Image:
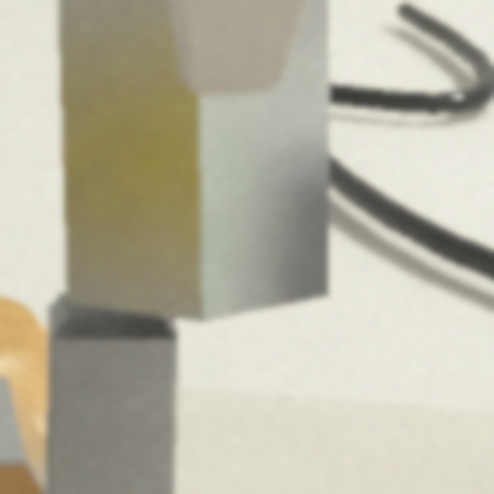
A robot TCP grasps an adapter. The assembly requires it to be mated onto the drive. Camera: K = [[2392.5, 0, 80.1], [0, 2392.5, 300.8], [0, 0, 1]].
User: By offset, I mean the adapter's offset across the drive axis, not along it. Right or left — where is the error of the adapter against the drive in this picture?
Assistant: Right

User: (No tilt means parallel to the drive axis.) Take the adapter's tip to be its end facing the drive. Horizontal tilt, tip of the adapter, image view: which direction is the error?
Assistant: Right
